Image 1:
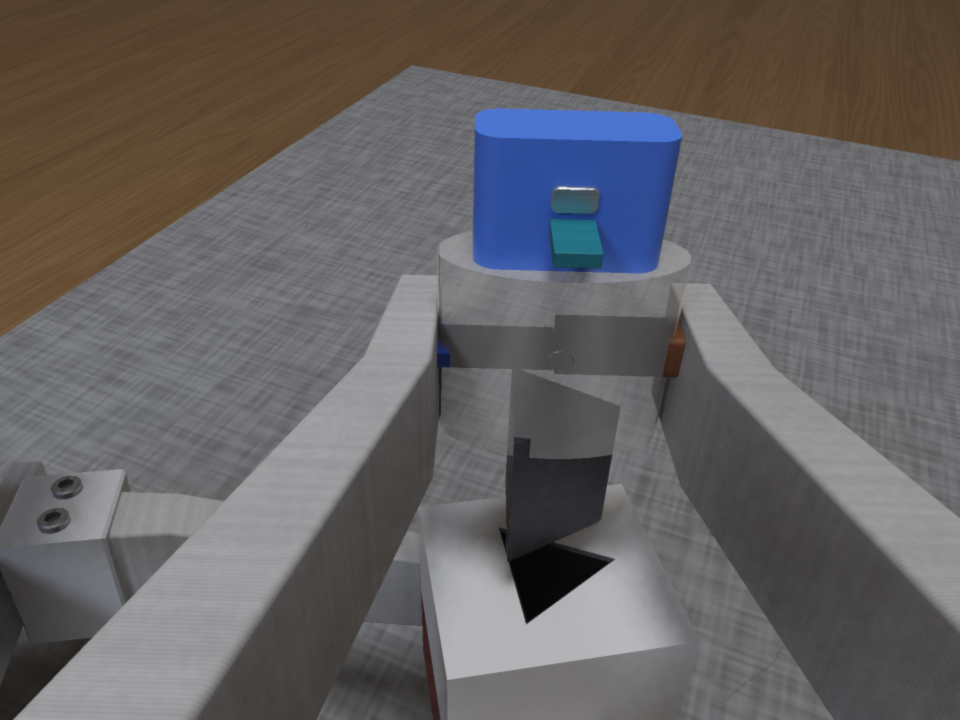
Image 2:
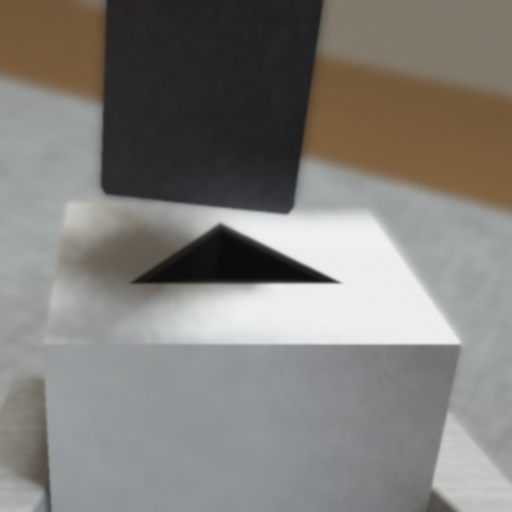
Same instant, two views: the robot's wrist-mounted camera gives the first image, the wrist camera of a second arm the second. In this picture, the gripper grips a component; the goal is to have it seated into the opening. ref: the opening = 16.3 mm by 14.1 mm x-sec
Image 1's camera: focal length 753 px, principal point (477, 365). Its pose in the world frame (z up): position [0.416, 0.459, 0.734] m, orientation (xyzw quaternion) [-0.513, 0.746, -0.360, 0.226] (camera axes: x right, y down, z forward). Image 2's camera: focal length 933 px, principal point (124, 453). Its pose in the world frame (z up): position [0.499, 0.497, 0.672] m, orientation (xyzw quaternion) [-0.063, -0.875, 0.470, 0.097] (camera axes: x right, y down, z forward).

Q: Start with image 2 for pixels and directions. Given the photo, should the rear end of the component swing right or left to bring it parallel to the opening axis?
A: Left

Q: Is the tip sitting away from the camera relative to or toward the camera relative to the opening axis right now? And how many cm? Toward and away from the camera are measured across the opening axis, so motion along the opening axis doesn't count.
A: 0.14 cm toward

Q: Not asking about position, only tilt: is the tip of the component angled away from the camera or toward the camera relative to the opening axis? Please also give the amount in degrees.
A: 0°

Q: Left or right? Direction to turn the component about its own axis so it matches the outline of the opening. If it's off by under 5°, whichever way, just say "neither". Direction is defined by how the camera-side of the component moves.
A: Right

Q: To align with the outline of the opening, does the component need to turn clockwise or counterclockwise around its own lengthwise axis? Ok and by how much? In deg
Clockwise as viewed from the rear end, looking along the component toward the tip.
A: 11° counterclockwise
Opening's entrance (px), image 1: (546, 568)
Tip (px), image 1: (537, 521)
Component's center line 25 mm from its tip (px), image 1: (551, 379)
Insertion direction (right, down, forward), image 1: [-0.02, 0.83, 0.55]
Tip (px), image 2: (201, 189)
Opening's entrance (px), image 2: (230, 261)
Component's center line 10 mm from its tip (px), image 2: (213, 60)
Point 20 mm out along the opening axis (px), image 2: (246, 10)
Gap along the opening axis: 0.66 cm
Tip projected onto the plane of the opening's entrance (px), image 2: (198, 265)
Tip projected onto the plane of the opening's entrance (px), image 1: (534, 553)

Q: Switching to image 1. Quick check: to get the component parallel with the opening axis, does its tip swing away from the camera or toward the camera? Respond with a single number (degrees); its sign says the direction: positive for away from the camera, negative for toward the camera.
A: -3

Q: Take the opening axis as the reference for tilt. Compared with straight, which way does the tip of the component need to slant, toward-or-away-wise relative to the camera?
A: Toward the camera
